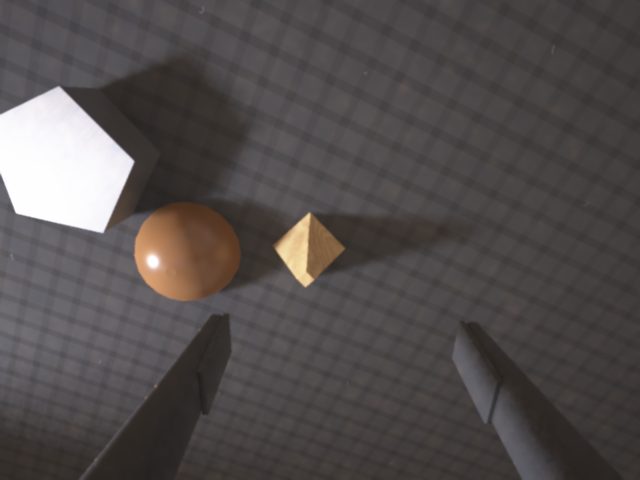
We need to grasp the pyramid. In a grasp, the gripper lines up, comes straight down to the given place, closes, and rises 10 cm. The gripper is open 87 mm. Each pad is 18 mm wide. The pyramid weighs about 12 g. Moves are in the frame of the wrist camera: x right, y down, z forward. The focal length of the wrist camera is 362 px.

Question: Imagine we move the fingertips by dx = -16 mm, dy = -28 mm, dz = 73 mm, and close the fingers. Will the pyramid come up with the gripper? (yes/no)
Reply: yes

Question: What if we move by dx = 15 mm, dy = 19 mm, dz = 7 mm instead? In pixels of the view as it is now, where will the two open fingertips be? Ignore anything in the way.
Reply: [272, 374] and [485, 381]

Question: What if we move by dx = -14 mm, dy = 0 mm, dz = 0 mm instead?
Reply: [195, 332] and [420, 339]

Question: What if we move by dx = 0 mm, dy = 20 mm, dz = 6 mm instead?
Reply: [234, 378] and [449, 384]

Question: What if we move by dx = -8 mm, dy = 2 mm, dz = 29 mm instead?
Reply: [228, 322] and [415, 327]

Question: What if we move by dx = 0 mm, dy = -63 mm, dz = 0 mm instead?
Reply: [230, 169] and [455, 176]

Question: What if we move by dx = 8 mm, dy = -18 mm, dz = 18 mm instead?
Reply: [260, 280] and [458, 286]
